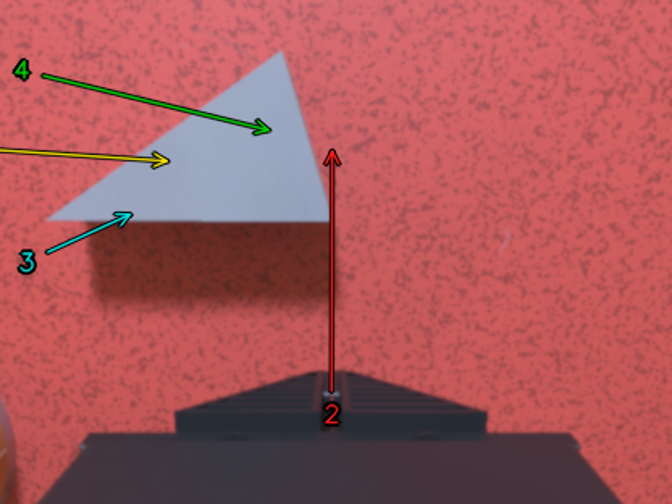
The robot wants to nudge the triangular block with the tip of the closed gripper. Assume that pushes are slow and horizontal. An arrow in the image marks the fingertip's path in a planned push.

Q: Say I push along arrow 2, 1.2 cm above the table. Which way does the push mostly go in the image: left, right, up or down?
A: up

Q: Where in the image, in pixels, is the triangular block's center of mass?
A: [227, 165]

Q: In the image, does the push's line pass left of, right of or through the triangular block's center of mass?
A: Right of it

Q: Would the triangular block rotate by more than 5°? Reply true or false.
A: true
